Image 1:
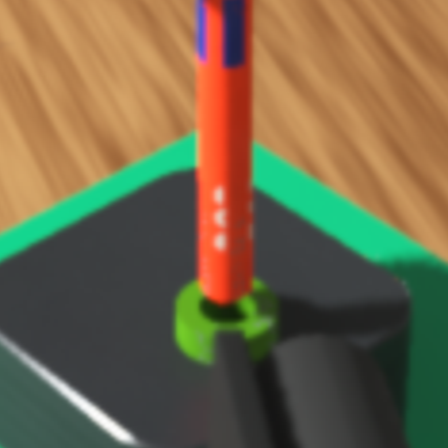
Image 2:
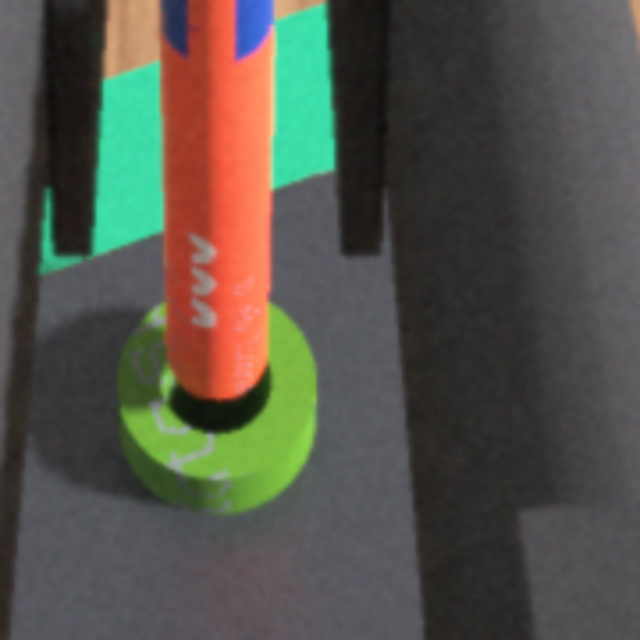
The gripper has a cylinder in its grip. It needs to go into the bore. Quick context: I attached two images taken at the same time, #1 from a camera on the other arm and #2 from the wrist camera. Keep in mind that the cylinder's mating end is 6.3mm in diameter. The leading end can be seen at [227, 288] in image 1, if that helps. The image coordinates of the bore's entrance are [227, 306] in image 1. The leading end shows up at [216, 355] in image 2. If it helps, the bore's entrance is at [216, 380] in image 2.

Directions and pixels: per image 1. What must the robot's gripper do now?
It's lined up and straight, so slide it straight in.
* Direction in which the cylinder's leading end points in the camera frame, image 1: [0.08, 0.80, 0.59]
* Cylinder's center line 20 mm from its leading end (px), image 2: [216, 175]
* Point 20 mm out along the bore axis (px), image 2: [216, 204]
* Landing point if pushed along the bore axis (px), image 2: [216, 379]
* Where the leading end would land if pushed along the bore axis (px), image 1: [227, 306]
